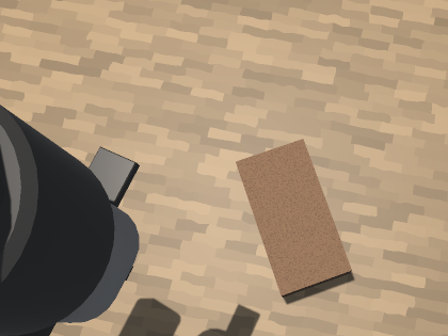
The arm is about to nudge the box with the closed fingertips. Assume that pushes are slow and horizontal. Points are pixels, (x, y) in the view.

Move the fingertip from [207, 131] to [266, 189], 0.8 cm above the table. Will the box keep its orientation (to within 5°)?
Yes
